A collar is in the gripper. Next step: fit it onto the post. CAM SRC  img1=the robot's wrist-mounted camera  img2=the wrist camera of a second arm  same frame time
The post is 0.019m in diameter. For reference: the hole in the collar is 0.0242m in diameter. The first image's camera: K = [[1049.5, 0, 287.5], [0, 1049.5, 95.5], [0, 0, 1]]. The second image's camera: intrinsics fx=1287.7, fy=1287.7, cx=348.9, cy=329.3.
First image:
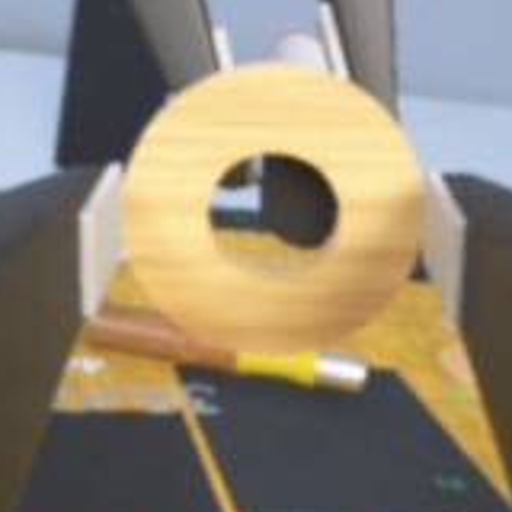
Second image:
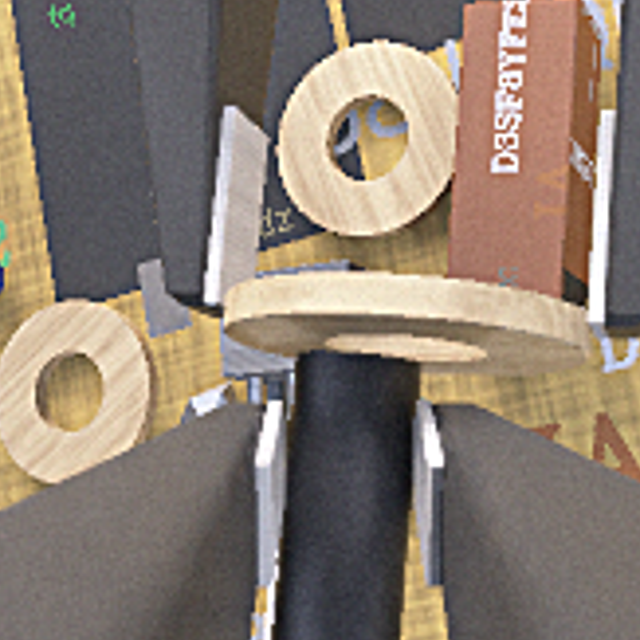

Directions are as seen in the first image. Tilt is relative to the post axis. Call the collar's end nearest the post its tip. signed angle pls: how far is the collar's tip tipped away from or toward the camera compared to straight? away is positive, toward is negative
-2°

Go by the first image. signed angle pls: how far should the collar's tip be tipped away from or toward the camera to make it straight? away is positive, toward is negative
+2°

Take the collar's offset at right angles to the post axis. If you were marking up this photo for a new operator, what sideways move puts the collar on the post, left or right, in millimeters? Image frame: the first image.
Right, 7 mm
